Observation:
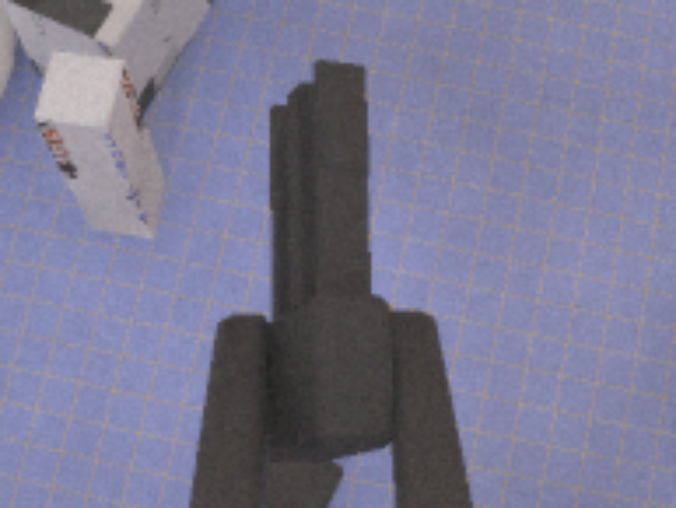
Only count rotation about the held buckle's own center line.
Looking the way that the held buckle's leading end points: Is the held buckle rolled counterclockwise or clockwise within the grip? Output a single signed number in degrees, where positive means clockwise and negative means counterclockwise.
22

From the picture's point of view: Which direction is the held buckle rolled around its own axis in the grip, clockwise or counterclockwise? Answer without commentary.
Clockwise
